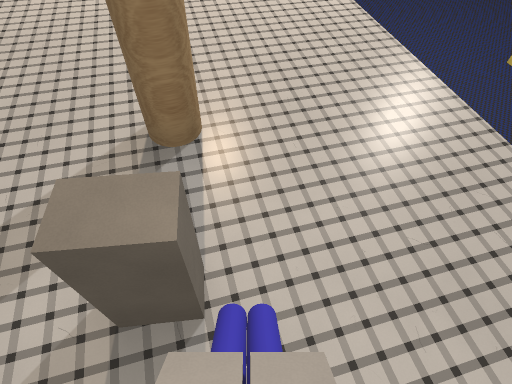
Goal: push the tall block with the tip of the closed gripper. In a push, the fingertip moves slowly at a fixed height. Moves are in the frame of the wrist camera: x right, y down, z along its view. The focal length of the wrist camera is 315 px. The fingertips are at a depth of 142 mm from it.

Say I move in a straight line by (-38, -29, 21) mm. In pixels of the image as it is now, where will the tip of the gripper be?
(173, 253)

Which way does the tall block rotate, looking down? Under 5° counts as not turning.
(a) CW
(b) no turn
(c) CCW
c
